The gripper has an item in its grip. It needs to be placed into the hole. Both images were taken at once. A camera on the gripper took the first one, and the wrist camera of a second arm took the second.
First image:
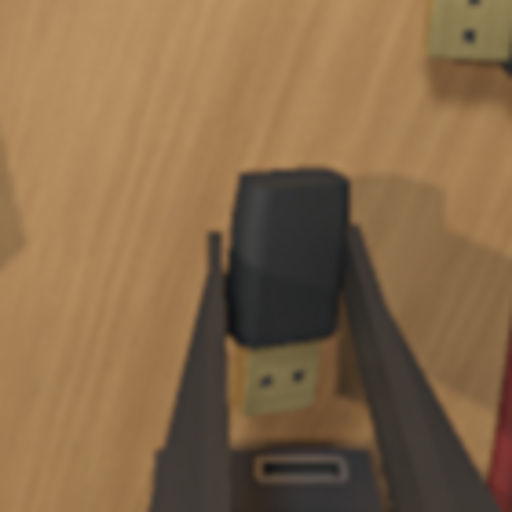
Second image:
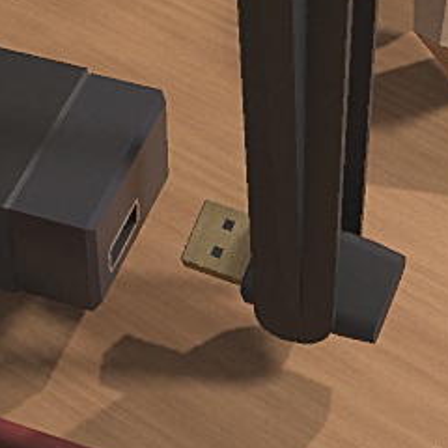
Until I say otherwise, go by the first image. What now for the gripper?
Tilt the item's rear end 3.3° left and 2.5° to the near side, pivoting on its leading end. Roll it 24.1° clockwise, as seen from its rear end. Shift the item 5 mm right and 1 mm to the far side. Then push it straight in.

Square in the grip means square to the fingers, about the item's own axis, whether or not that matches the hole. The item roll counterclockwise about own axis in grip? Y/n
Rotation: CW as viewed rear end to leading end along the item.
Yes

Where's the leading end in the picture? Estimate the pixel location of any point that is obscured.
(272, 405)

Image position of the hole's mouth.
(301, 469)

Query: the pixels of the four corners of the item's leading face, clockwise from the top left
(229, 404), (300, 393), (314, 406), (243, 418)

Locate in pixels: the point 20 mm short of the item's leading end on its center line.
(284, 283)

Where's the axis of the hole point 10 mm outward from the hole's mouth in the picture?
(303, 413)

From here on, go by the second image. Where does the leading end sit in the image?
(194, 232)

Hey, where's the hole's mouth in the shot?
(123, 235)

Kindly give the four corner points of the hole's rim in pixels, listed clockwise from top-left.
(136, 202), (137, 220), (111, 269), (110, 251)

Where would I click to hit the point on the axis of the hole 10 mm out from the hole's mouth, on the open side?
(176, 249)

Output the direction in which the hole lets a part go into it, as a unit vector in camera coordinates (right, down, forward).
[-0.91, -0.25, 0.32]

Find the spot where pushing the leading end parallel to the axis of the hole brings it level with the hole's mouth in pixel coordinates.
(133, 216)

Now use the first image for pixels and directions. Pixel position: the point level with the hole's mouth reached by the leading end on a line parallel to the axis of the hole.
(270, 469)
